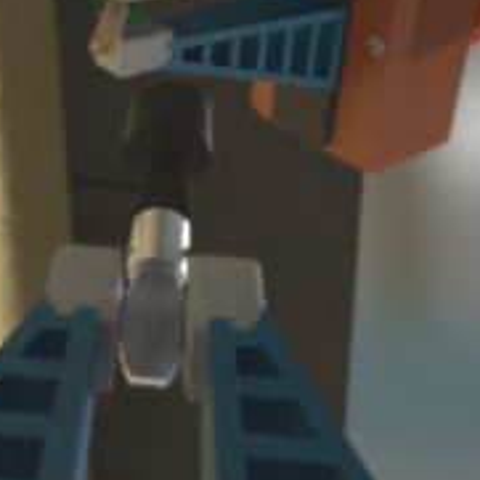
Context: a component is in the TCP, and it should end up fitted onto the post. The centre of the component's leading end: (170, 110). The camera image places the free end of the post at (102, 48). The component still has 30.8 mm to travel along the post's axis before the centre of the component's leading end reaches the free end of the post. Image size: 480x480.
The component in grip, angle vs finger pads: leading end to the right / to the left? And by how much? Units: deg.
right, 1°

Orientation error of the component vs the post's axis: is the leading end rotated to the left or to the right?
left

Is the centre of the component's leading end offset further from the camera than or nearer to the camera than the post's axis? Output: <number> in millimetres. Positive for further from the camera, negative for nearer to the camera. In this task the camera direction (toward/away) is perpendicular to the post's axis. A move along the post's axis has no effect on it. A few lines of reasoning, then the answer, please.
Leading end at (170, 110), post at (102, 48)
Gap along the axis ≈ 30.8 mm
Pushed straight on, it lands at (178, 50)
Its miss has a component of 16.2 px nearer to the camera
Scale that way ≈ 4.14 px/mm
Offset = 16.2 / 4.14 = 3.9 mm
So: -3.9

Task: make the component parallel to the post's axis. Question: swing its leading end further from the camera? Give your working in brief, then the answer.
If it were straight, the component would be seen about 26° from end-on
It's seen about 41° from end-on
Its back end leans 41 - 26 = 15° further from the camera, so its leading end points nearer to the camera
So: yes
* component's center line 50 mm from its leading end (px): (151, 343)
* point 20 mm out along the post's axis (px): (90, 85)
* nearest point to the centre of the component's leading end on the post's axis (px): (82, 108)
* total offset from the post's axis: 16.9 mm
